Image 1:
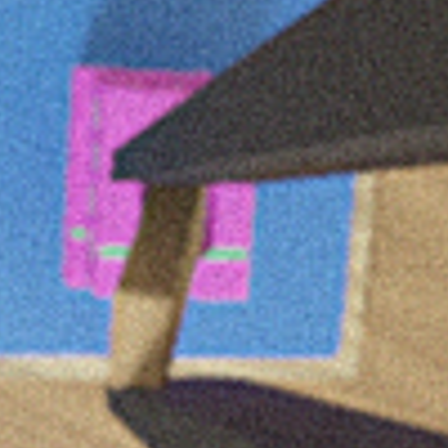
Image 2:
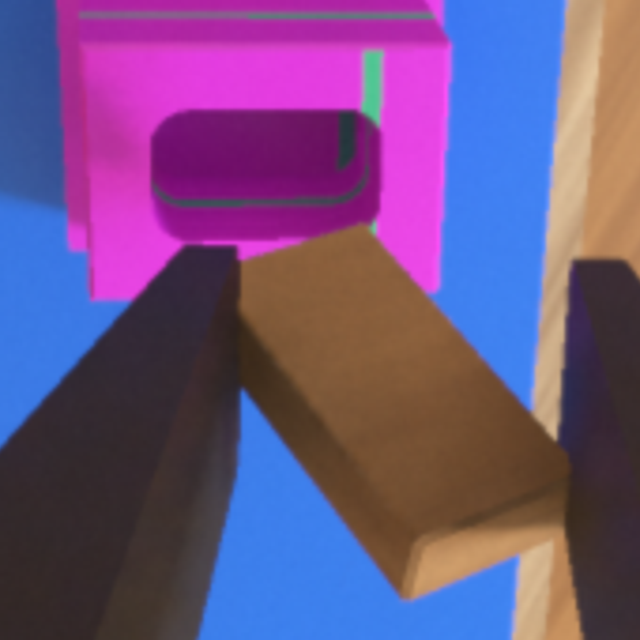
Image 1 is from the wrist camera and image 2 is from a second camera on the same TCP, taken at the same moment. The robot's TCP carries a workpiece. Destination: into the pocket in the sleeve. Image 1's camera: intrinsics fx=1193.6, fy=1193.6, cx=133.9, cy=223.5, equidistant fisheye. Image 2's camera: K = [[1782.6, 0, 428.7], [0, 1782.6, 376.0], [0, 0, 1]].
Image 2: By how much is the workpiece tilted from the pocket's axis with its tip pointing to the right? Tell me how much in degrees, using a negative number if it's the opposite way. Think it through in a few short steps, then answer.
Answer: Tip at (281, 274)
20 mm back along its center line: (425, 451)
If it were straight, that would be at (308, 398)
The difference has a component of 105.3 px to the right
At about 14.7 px/mm, that's 105.3 / 14.7 = 7.2 mm
Its rear end leans asin(7.2 / 20) = 21° that way, so its tip points to the left
=> -21
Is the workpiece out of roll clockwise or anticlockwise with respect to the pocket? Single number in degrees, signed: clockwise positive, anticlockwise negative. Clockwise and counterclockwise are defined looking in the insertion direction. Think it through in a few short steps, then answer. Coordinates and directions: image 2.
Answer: Across its tip, its midline runs from (204, 298) to (354, 252)
Matched to the pocket, that would run from (204, 298) to (354, 252)
So it's rolled about 0°
=> 0
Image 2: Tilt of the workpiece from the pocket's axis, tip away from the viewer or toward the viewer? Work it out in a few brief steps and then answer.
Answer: Tip at (281, 274)
20 mm back along its center line: (425, 451)
If it were straight, that would be at (308, 398)
The difference has a component of 99.9 px away from the viewer
At about 12.72 px/mm, that's 99.9 / 12.72 = 7.9 mm
Its rear end leans asin(7.9 / 20) = 23° that way, so its tip points toward the viewer
=> Toward
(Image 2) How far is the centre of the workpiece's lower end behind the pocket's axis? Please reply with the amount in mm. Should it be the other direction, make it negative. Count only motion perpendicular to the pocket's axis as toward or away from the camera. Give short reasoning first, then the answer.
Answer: Image 2: tip at (281, 274), pocket at (267, 175)
Image 1: tip at (180, 206), pocket at (178, 194)
Let g be the gap along the axis, d the offset away from image 2's camera, and s the offset to the right in image 2
s ≈ -0.7 mm
In image 2 it looks 7.5 mm out along the axis: 0.37 g + 0.93 d + 0.01 s = 7.5
In image 1 it looks 1.0 mm out along the axis: 0.24 g - 0.73 d + 0.64 s = 1.0
Solving: g = 13.8 mm, d = 2.6 mm
=> 2.6
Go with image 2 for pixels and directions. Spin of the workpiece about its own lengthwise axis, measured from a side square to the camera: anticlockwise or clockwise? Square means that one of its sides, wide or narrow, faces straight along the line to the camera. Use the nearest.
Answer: Clockwise
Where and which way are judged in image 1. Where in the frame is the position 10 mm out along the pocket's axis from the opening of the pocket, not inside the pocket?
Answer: (193, 204)
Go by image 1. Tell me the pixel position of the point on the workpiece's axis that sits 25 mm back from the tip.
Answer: (145, 325)
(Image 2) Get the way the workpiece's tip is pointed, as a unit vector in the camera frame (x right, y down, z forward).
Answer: [-0.55, -0.65, 0.53]
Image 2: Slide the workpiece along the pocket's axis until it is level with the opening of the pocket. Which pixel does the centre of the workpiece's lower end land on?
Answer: (266, 206)
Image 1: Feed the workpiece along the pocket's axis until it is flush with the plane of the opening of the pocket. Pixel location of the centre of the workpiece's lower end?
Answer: (160, 193)
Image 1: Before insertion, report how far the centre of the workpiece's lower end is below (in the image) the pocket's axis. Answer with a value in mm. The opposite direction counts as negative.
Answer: -0.3
